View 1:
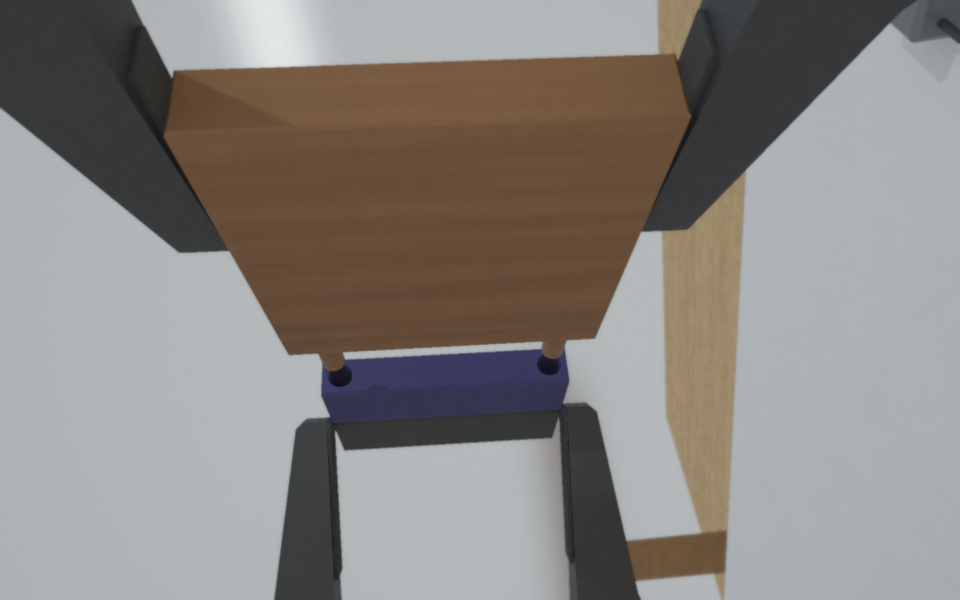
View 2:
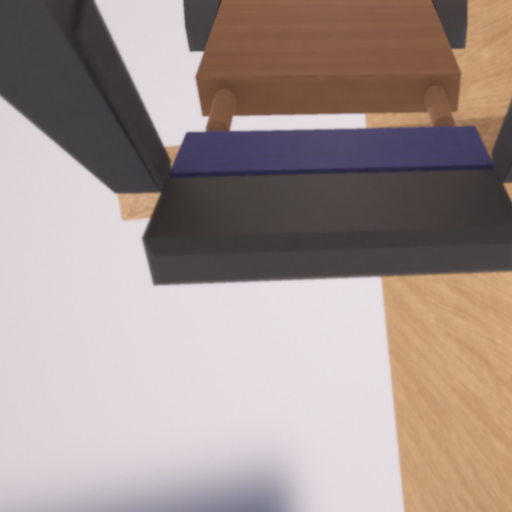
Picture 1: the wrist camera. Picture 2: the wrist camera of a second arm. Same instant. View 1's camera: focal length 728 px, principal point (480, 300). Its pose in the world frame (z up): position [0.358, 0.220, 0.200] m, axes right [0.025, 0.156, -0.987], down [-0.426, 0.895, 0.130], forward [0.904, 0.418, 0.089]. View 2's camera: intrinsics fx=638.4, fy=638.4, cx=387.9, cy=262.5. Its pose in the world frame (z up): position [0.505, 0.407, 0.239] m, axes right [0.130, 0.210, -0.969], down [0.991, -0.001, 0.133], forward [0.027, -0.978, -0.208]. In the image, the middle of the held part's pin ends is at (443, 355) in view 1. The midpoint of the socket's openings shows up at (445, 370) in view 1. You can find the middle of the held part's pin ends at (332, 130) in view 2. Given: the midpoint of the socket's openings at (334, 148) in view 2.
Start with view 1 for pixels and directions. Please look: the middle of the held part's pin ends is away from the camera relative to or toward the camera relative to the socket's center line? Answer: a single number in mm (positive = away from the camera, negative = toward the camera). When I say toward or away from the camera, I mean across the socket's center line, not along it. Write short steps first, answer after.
View 1: tip at (443, 355), socket at (445, 370)
View 2: tip at (332, 130), socket at (334, 148)
Let g be the gap along the axis, d the offset away from view 1's camera, and s the offset to the right in view 1
s ≈ -0.2 mm
In view 1 it looks 2.8 mm out along the axis: 0.43 g + 0.91 d = 2.8
In view 2 it looks 3.3 mm out along the axis: 0.42 g - 0.91 d = 3.3
Solving: g = 7.2 mm, d = -0.3 mm
Answer: -0.3
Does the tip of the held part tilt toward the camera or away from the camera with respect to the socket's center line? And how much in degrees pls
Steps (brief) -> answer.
If it were straight, the held part would be seen about 26° from end-on
It's seen about 22° from end-on
Its tail end leans 26 - 22 = 4° toward the camera, so its tip points away from the camera
Answer: 4° away
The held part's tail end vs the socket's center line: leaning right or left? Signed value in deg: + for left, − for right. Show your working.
Tip at (443, 355)
50 mm back along its center line: (437, 218)
If it were straight, that would be at (435, 193)
The difference has a component of 0.0 px left
At about 7.42 px/mm, that's 0.0 / 7.42 = 0.0 mm
Its tail end leans asin(0.0 / 50) = 0° that way
Answer: 0
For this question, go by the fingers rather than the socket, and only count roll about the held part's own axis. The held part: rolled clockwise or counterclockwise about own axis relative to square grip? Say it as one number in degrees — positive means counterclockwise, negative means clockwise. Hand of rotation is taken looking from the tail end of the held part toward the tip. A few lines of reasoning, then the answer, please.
Across its tip, its midline runs from (323, 362) to (562, 349)
Square in the fingers, that would run from (323, 362) to (562, 349)
So it's rolled about 0°
Answer: 0
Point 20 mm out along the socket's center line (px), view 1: (443, 322)
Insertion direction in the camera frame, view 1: [-0.02, 0.51, 0.86]
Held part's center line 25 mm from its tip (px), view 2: (330, 74)
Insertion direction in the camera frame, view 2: [0.09, 0.58, -0.81]
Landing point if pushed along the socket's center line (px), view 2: (333, 146)
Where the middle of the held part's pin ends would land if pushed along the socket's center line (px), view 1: (444, 371)
